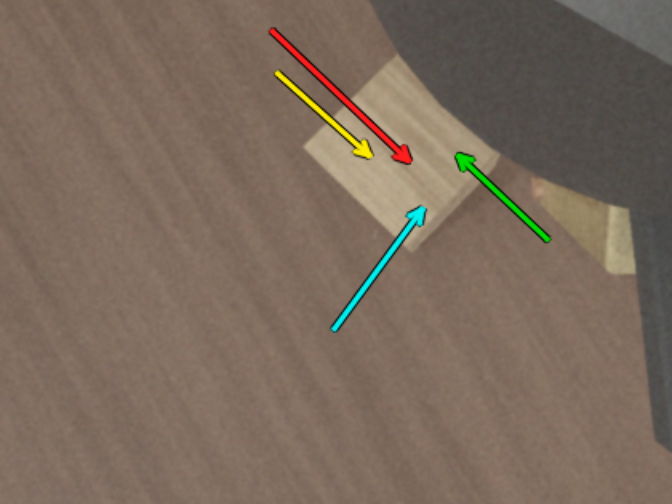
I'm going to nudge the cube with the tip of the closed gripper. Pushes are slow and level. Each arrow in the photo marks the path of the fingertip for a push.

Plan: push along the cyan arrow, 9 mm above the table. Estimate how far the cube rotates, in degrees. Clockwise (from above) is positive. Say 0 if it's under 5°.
-26
